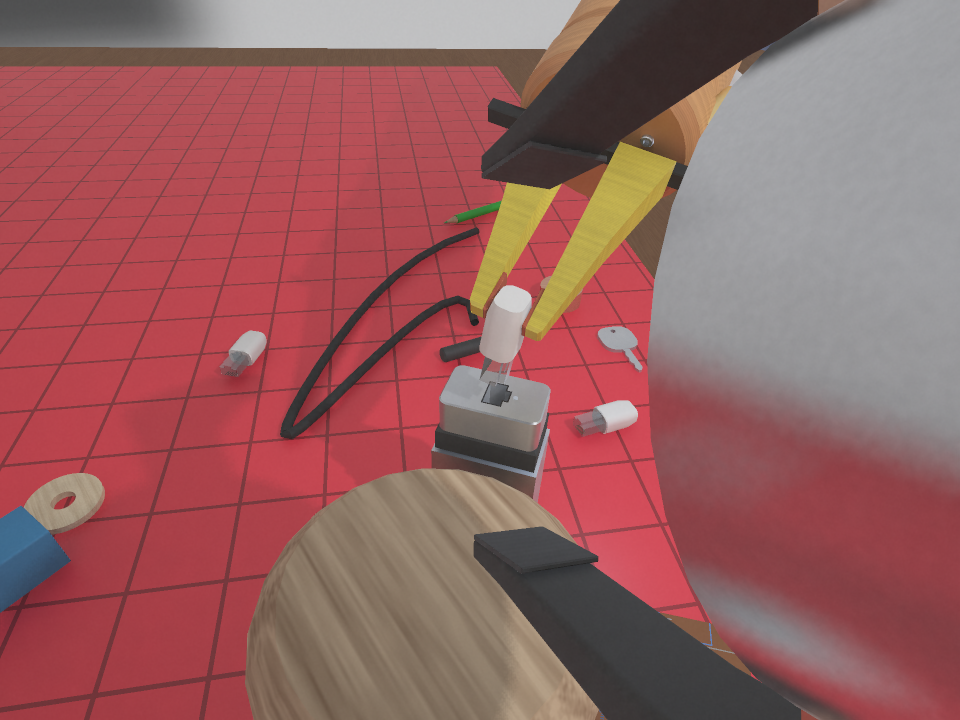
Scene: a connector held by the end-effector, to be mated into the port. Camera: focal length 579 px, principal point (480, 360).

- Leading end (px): (493, 374)
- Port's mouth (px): (495, 393)
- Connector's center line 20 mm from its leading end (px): (502, 337)
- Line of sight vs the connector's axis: 44°
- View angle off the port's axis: 47°
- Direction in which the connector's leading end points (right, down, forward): [-0.16, 0.69, 0.70]

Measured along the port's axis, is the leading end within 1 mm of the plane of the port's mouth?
No
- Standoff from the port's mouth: 14.7 mm
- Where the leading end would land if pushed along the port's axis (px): (491, 402)

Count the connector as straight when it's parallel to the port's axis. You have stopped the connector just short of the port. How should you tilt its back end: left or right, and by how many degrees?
Left, 7°

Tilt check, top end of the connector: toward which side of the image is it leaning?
Right

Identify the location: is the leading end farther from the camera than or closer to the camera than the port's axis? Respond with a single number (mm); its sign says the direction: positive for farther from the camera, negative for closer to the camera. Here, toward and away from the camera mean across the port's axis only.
-5.1

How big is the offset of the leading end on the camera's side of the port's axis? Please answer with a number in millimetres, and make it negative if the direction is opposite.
+5.1

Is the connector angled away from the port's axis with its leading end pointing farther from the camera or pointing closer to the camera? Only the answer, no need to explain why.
Farther

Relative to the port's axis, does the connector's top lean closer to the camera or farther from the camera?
Closer
